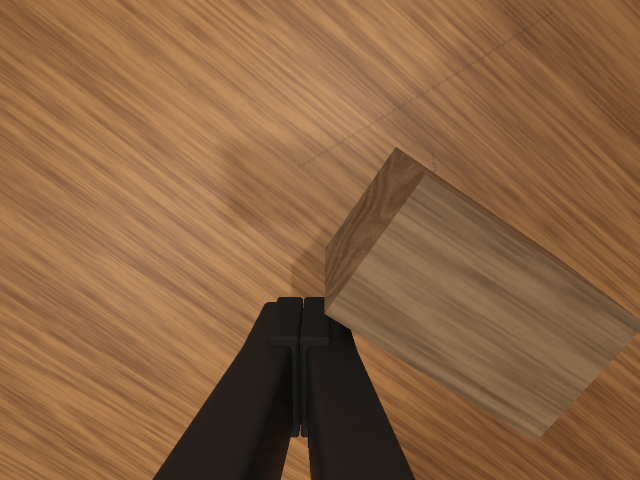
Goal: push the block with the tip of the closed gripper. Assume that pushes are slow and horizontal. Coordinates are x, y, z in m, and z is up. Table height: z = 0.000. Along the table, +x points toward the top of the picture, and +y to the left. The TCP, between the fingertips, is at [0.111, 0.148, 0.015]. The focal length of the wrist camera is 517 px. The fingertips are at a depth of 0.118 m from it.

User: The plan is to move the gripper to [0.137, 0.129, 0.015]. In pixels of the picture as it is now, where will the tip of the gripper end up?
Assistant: [391, 229]

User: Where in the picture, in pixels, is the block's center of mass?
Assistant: [458, 279]

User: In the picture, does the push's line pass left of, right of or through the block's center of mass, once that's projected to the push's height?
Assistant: Left of it

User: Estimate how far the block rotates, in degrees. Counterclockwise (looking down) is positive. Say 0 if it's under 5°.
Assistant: -46

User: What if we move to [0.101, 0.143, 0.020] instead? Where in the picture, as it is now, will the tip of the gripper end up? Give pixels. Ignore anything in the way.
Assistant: [324, 395]

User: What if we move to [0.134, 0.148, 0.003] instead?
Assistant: [305, 229]
